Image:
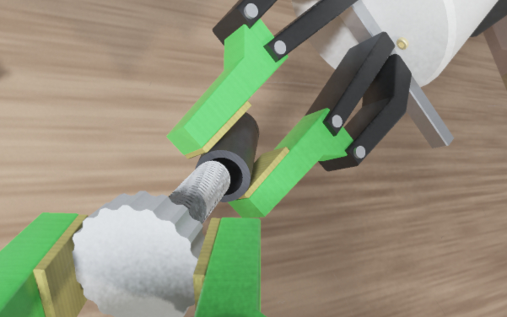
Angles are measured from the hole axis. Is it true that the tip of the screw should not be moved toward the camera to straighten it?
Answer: No
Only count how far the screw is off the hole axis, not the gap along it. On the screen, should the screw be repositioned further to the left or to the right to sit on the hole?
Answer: It should be repositioned further to the right.
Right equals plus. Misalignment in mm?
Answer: -2.7 mm
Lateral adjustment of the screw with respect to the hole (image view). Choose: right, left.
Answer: Right
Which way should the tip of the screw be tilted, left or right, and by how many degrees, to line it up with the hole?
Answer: Left, 7.7 degrees
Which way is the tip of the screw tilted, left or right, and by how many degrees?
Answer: Right, 7.7 degrees
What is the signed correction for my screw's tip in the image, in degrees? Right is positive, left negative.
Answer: -7.7°
